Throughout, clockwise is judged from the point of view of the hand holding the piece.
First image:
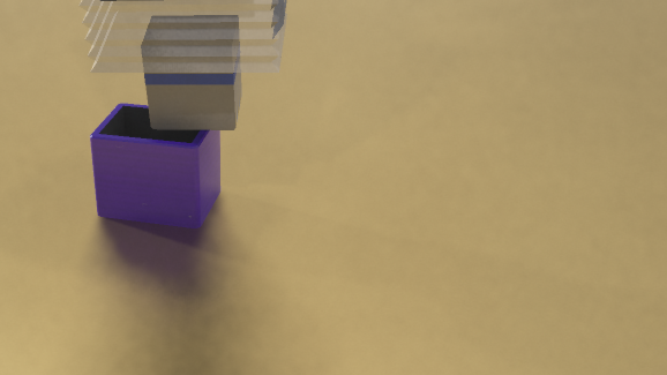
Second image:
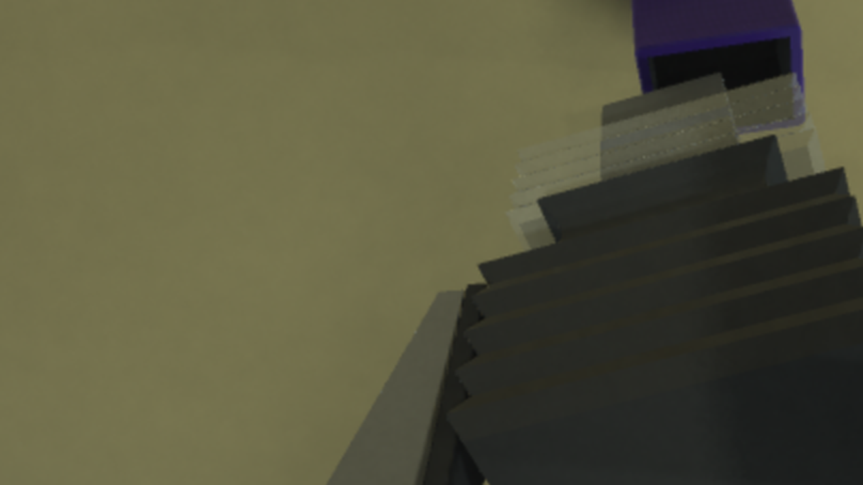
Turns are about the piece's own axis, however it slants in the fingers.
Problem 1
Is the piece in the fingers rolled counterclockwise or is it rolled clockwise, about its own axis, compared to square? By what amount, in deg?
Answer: Counterclockwise, 13°
